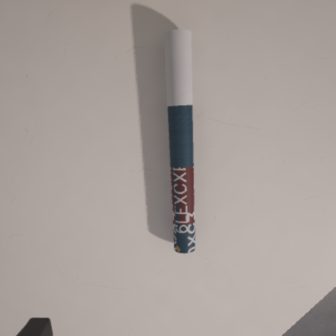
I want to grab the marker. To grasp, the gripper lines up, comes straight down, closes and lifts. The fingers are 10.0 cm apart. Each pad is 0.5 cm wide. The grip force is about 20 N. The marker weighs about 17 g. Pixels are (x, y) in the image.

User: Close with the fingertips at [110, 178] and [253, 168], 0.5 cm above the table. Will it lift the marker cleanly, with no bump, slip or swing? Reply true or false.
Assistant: true
